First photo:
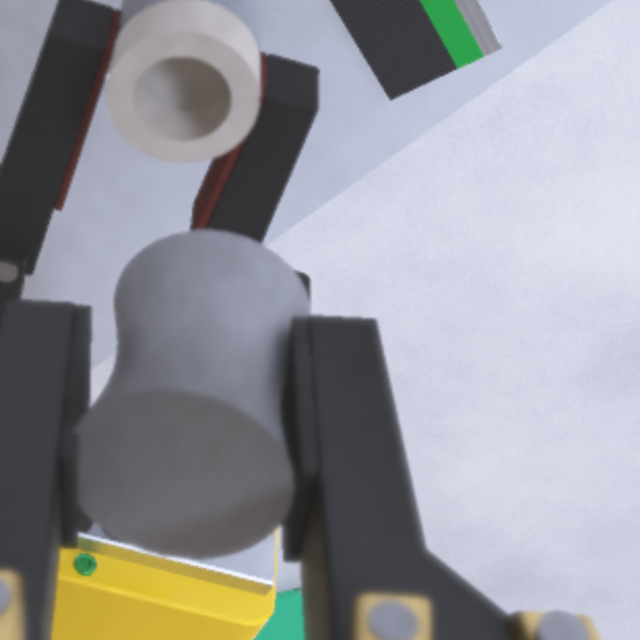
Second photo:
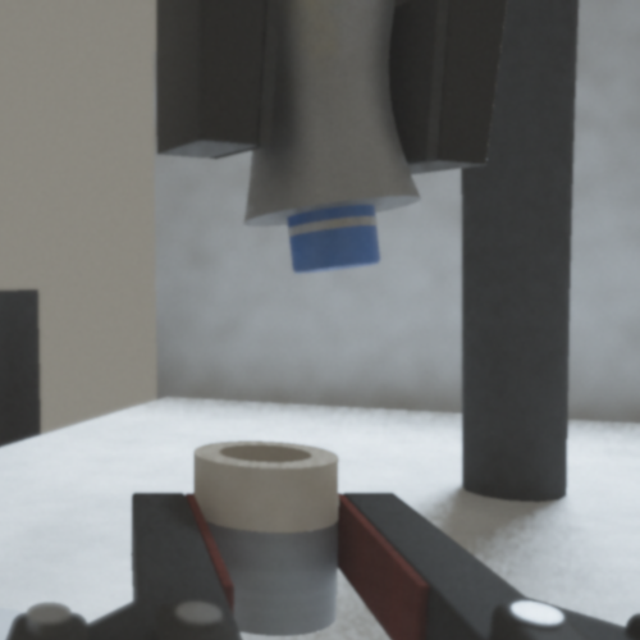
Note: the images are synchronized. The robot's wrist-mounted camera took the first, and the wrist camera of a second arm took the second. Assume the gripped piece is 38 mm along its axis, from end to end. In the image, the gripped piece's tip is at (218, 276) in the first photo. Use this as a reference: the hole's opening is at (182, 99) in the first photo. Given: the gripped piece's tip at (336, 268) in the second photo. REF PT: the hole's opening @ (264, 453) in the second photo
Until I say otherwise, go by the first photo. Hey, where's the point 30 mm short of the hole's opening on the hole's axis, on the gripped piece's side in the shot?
(169, 231)

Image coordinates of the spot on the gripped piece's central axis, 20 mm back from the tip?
(198, 373)

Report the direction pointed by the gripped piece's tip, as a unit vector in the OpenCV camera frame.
[0.20, -0.60, 0.77]

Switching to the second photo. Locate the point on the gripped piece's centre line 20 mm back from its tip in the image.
(320, 130)

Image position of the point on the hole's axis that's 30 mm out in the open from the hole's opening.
(266, 255)

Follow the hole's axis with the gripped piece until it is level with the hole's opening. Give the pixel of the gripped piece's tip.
(333, 461)

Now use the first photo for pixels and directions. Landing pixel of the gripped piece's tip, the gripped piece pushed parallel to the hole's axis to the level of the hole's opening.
(225, 152)

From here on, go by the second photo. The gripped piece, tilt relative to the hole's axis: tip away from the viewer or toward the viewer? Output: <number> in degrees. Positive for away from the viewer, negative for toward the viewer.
-2

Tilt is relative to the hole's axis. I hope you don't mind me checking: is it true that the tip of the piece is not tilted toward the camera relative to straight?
No

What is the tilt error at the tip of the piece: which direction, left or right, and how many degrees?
Right, 7°

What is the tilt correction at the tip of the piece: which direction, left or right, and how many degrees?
Left, 7°

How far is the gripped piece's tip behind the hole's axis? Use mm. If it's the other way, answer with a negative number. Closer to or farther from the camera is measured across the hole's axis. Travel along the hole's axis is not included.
-3.9

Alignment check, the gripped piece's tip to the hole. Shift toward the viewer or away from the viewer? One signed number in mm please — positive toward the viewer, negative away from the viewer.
-3.9
